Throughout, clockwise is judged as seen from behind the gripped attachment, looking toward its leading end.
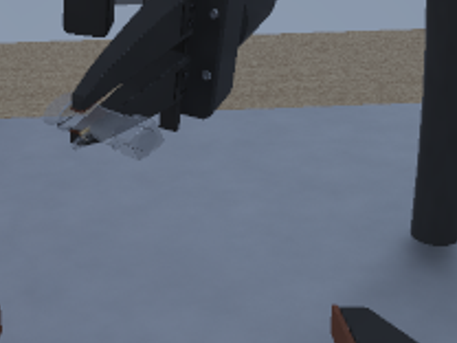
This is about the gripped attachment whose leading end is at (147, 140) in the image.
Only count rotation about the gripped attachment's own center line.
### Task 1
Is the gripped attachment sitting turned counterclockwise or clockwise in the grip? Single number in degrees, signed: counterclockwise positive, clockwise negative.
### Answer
-24
